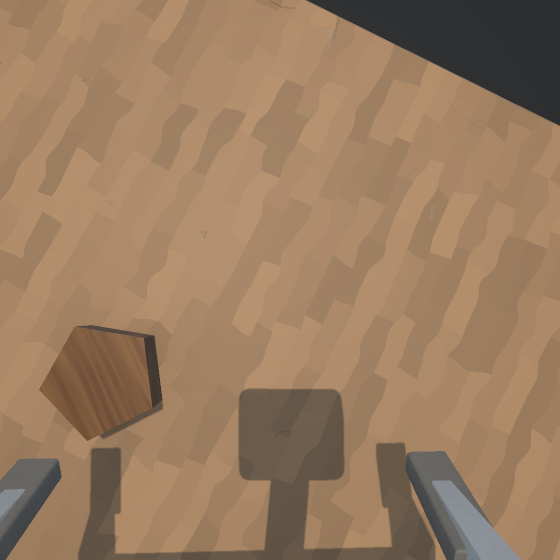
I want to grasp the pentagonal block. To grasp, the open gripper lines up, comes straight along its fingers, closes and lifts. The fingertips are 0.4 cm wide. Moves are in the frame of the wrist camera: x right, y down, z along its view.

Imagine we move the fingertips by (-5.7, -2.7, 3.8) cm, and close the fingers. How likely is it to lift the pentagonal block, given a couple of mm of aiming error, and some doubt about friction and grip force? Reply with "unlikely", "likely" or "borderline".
likely
